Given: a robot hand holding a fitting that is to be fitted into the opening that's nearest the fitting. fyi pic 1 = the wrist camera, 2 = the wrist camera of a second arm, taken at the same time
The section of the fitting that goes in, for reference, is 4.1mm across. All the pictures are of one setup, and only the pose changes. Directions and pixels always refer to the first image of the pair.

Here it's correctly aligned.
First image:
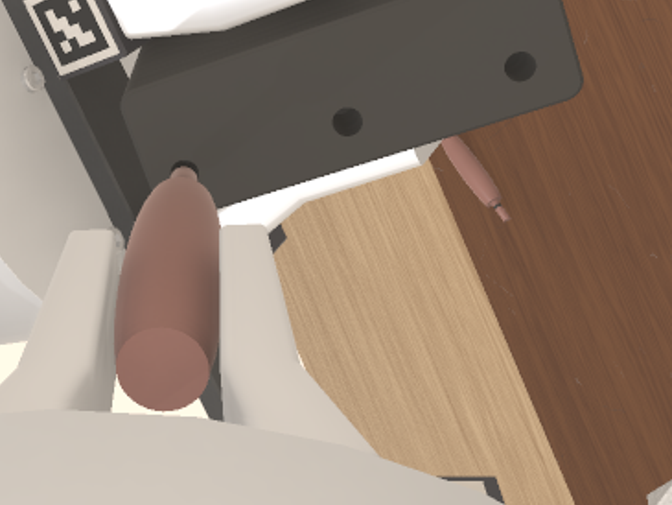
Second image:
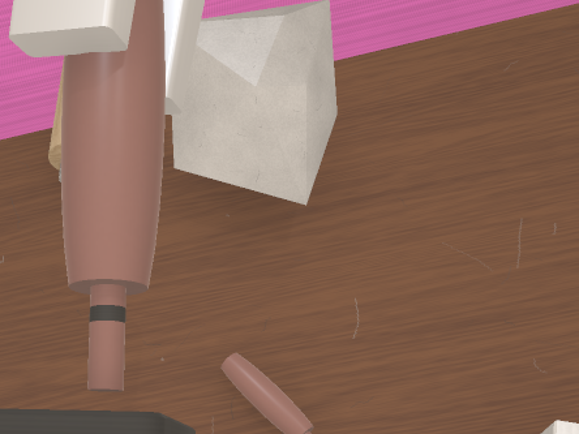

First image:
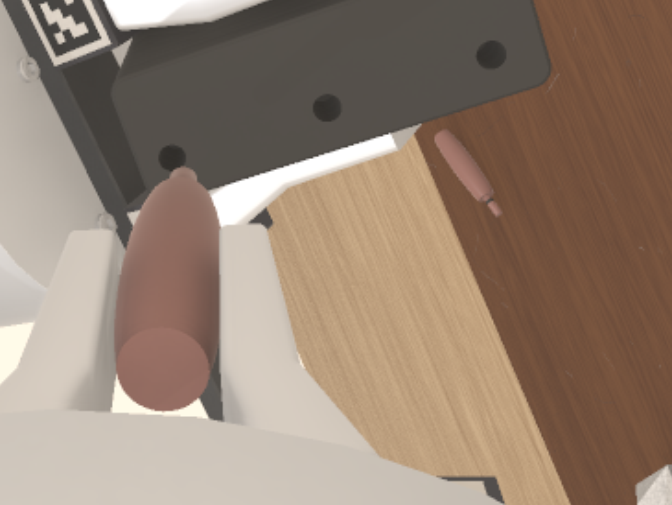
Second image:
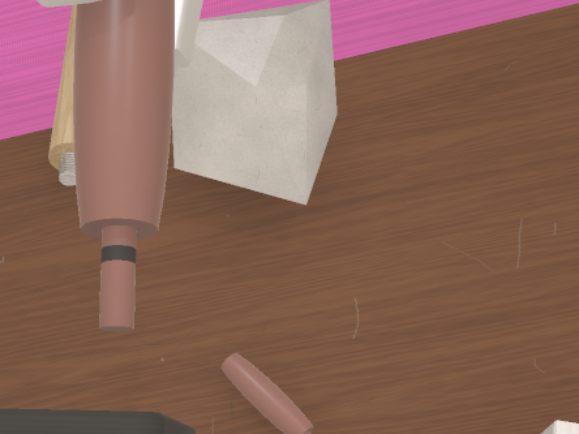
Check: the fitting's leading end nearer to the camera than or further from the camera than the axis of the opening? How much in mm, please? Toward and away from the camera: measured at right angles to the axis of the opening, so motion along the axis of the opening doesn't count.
0.2 mm nearer
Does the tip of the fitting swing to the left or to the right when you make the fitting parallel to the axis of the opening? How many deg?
0 degrees
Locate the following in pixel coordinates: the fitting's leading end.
[183, 179]
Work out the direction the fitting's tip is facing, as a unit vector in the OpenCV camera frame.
[0.09, -0.26, 0.96]

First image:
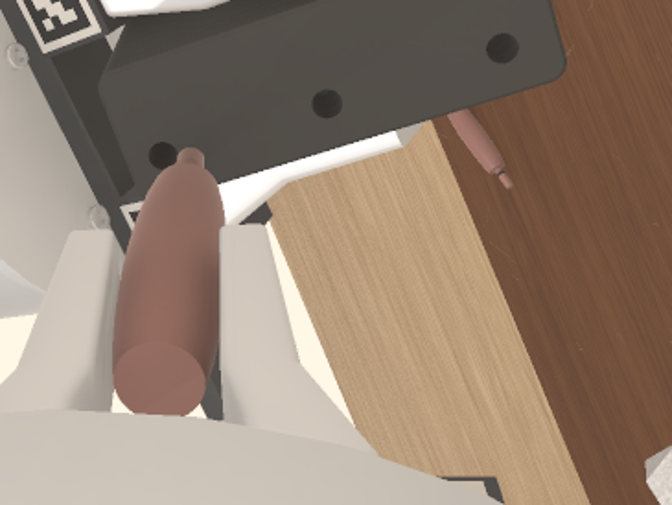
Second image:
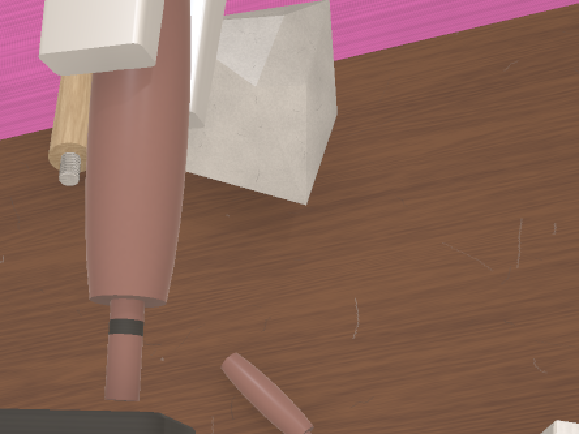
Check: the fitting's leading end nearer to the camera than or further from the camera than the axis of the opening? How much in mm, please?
0.8 mm nearer
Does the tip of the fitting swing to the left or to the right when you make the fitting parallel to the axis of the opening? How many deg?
0 degrees
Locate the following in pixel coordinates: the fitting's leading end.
[190, 159]
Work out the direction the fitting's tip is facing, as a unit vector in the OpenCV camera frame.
[0.12, -0.34, 0.93]

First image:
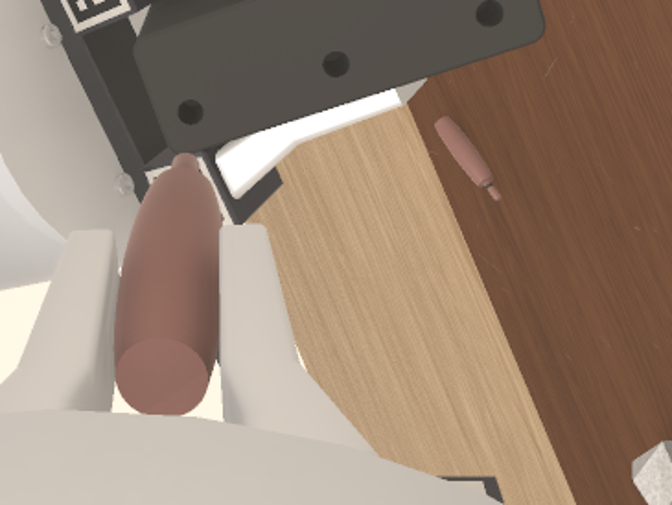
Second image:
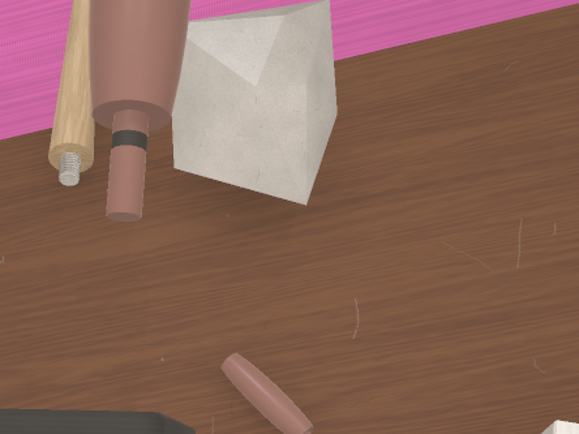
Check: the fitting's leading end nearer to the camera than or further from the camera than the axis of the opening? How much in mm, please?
1.7 mm further
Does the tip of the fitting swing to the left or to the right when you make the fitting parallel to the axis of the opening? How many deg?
0 degrees
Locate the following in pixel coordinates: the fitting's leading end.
[185, 165]
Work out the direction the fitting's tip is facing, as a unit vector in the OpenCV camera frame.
[0.10, -0.32, 0.94]

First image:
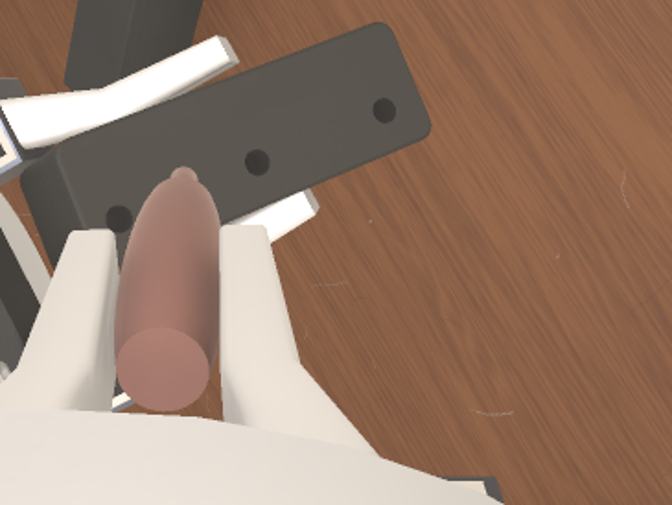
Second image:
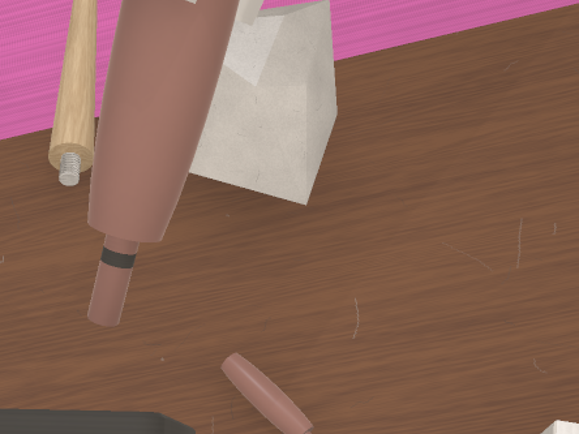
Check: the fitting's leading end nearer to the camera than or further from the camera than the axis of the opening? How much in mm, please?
8.1 mm further
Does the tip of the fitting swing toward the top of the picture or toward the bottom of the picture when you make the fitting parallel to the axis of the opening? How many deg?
18 degrees down
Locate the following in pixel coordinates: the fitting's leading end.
[183, 179]
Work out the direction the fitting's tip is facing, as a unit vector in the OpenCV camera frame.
[0.10, -0.26, 0.96]
